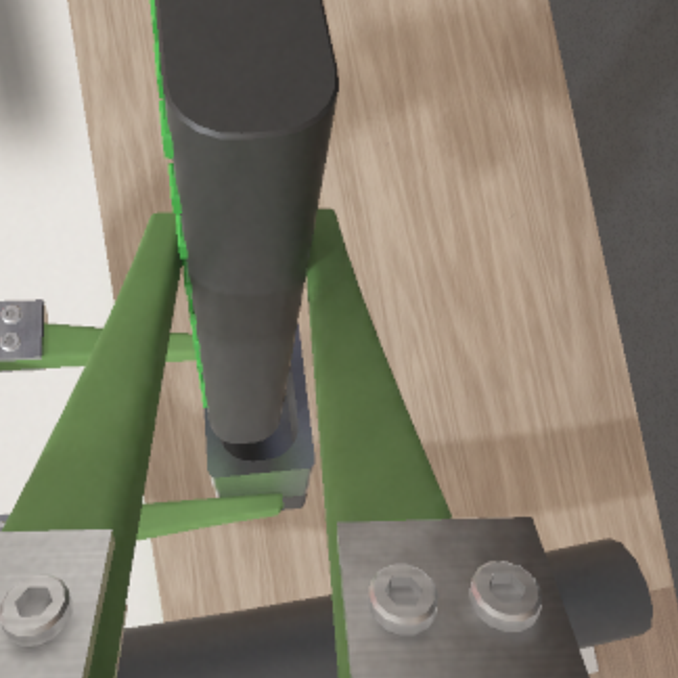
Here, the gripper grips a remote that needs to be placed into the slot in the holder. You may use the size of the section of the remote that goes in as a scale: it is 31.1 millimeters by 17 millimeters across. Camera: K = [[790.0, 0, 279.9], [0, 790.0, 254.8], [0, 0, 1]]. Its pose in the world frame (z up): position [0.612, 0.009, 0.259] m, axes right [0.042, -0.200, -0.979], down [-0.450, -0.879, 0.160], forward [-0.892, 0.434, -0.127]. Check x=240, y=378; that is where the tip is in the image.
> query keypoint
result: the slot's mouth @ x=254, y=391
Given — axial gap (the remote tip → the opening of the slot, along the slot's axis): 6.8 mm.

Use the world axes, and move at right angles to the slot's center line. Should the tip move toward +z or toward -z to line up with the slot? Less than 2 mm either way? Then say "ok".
-z
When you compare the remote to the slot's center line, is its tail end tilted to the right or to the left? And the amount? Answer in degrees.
Right, 2°
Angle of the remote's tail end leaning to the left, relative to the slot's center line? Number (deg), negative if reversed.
-2
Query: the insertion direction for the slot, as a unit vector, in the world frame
[-1.00, 0.00, -0.03]
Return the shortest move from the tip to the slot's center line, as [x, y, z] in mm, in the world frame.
[0.1, -1.8, -3.0]
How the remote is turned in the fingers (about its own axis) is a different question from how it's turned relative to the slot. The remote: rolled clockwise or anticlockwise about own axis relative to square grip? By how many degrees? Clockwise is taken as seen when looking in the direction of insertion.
Anticlockwise, 6°
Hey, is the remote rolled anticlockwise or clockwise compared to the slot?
Anticlockwise
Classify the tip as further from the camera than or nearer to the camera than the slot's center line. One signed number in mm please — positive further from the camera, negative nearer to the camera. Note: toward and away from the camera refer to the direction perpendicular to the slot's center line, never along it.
1.5
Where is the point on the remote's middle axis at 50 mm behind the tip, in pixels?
x=240, y=294
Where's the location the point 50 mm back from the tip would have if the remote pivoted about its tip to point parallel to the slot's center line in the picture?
x=231, y=294
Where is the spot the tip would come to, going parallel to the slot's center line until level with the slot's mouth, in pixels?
x=241, y=387
